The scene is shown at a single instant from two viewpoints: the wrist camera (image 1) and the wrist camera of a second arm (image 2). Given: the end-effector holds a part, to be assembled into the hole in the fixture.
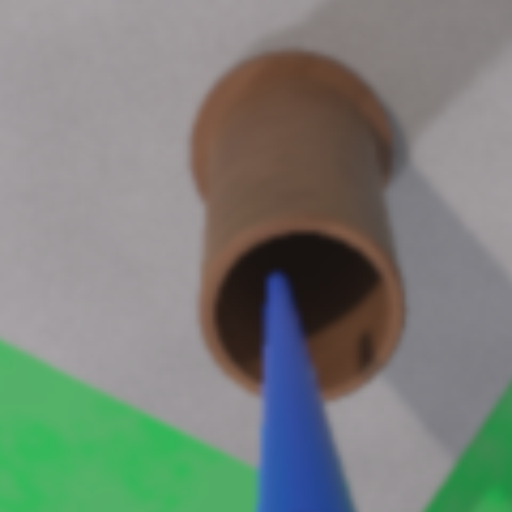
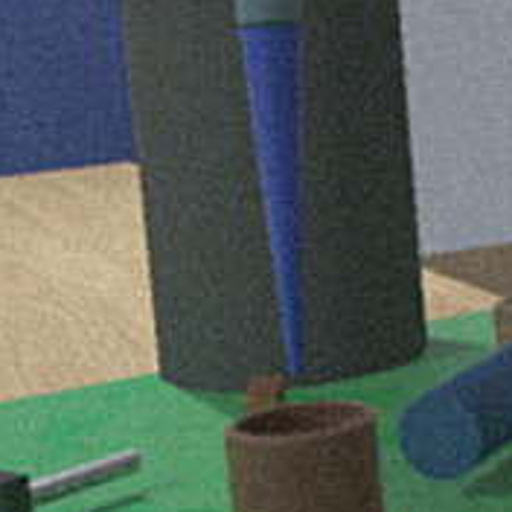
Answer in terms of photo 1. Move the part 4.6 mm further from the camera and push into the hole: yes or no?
No. Tilt the part's rear end 2 degrees nearer to the camera, pivoting on its tip. Then make that move, and guide it straight in.
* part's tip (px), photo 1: (277,282)
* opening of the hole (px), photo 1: (302,313)
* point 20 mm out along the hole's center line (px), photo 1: (310,421)
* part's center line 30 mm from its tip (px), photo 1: (300,470)
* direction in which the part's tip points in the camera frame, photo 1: [-0.05, -0.35, 0.94]
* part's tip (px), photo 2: (296,373)
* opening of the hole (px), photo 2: (300,418)
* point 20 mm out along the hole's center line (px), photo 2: (284,247)
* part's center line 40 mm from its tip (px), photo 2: (271,35)
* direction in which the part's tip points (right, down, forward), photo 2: [0.04, 0.99, 0.14]
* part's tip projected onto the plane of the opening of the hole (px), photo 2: (300,408)
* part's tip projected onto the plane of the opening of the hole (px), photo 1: (276,263)
